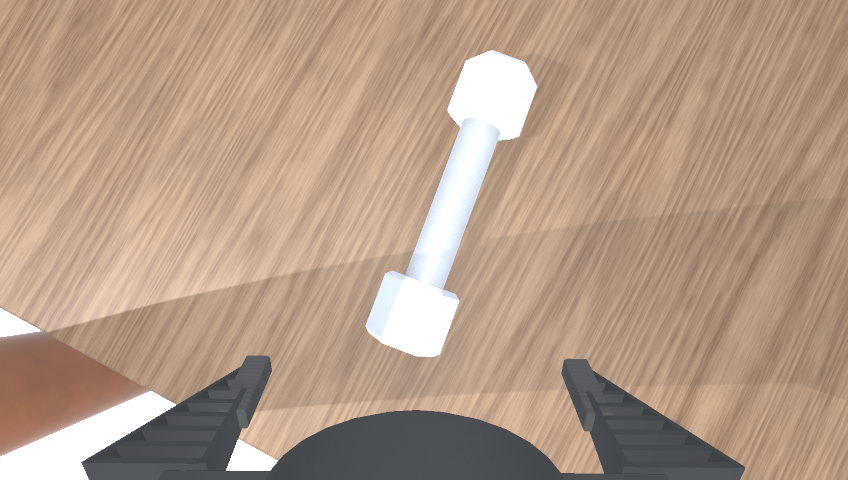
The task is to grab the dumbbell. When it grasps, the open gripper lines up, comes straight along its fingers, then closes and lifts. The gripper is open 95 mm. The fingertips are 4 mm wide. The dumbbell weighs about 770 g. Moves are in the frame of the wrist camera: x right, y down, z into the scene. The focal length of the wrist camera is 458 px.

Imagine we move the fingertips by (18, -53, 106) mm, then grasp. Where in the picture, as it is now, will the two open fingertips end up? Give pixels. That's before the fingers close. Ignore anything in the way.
(367, 216) and (537, 218)

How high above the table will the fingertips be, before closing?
39 mm

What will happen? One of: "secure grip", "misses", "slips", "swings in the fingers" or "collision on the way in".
misses
